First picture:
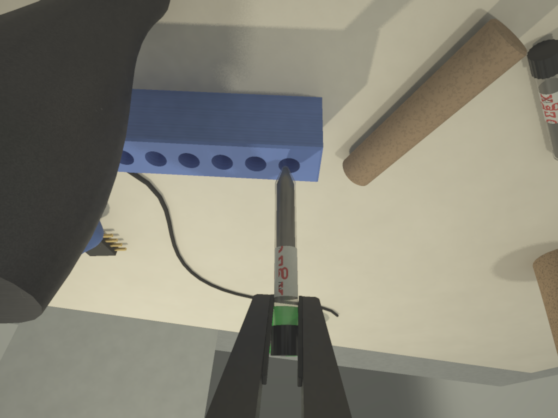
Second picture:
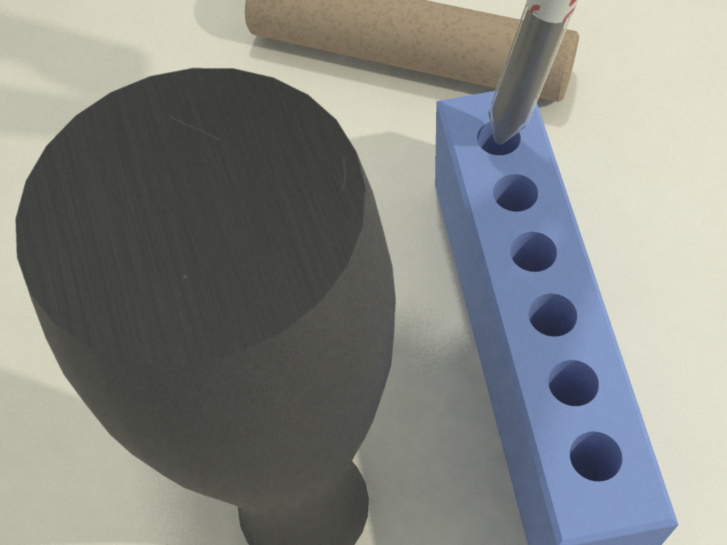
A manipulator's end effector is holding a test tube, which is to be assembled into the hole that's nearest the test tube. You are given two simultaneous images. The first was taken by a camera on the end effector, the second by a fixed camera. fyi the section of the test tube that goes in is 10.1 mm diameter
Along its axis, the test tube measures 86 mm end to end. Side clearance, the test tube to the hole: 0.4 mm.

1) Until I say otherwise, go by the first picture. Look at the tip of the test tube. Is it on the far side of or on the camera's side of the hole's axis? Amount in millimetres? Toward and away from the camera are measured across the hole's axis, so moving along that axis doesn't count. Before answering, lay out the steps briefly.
The first picture: leading end at [285, 167], hole at [289, 165]
The second picture: leading end at [499, 140], hole at [498, 137]
Let g be the gap along the axis, d the offset away from the first picture's camera, and s the offset to the right in the first picture
s ≈ -1.9 mm
In the first picture it looks 0.8 mm out along the axis: 0.73 g + 0.69 d + 0.01 s = 0.8
In the second picture it looks 0.2 mm across the axis (right is positive): 0.95 d - 0.31 s = 0.2
Solving: g = 1.5 mm, d = -0.4 mm
Final answer: 0.4 mm to the camera's side
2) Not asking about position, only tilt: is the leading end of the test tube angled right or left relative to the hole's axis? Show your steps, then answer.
Leading end at [285, 167]
50 mm back along its center line: [285, 265]
If it were straight, that would be at [279, 256]
The difference has a component of 7.0 px right
At about 2.37 px/mm, that's 7.0 / 2.37 = 3.0 mm
Its tail end leans asin(3.0 / 50) = 3° that way, so its leading end points left
Final answer: Left
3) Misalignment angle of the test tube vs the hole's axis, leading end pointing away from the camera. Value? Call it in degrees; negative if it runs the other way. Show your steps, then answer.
If it were straight, the test tube would be seen about 47° from end-on
It's seen about 59° from end-on
Its tail end leans 59 - 47 = 12° away from the camera, so its leading end points towards the camera
Final answer: -12
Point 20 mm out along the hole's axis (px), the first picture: [287, 197]
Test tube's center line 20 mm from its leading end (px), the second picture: [521, 82]
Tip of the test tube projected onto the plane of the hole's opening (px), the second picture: [498, 144]
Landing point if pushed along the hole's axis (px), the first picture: [285, 164]
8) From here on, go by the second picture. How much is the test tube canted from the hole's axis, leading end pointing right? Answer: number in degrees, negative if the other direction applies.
-10
